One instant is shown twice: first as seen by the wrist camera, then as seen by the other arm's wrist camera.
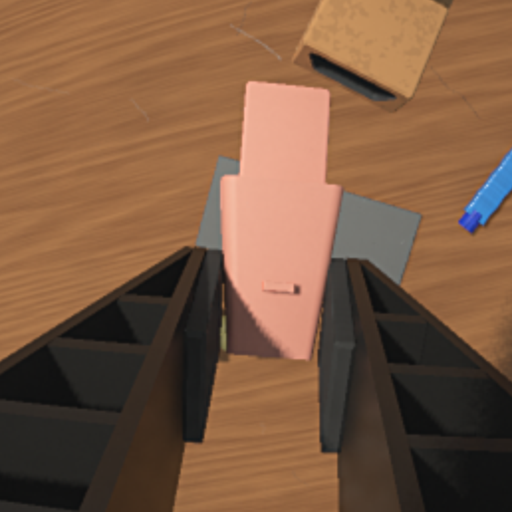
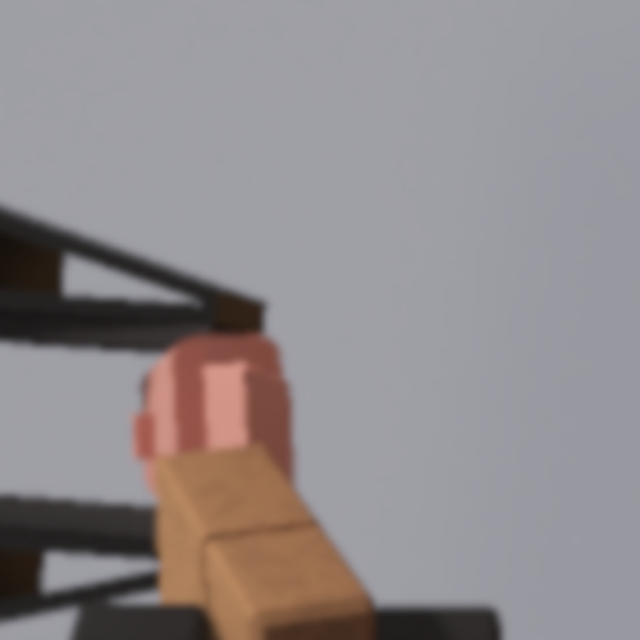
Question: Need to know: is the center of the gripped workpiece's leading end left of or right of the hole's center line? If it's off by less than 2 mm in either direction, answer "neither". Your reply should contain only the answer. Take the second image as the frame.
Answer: right
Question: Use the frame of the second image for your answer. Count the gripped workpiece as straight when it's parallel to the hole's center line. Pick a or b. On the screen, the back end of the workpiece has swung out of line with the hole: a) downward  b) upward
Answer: a
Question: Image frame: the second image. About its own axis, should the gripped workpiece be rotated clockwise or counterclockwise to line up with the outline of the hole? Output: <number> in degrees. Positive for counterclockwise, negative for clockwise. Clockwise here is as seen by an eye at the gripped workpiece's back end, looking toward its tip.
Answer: -3
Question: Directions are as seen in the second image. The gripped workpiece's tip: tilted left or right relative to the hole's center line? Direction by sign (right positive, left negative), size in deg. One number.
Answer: -1
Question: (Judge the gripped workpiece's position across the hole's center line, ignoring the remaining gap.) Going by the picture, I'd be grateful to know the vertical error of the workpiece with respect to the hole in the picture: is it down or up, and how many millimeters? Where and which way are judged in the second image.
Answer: Up, 6.5 mm
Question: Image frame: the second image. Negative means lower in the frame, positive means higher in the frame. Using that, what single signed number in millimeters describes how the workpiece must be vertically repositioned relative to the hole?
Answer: -6.5 mm
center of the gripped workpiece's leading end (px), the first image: (287, 89)
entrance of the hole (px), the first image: (349, 79)
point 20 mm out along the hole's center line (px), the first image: (288, 214)
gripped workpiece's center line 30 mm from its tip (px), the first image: (272, 311)
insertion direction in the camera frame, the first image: [0.42, -0.90, 0.11]
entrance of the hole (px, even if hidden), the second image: (212, 547)
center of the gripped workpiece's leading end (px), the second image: (269, 440)
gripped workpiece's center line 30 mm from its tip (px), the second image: (189, 432)
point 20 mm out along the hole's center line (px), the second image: (151, 445)
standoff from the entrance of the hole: 3.1 mm
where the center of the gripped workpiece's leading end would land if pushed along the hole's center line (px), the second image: (281, 456)
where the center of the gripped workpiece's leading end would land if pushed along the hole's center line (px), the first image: (296, 69)
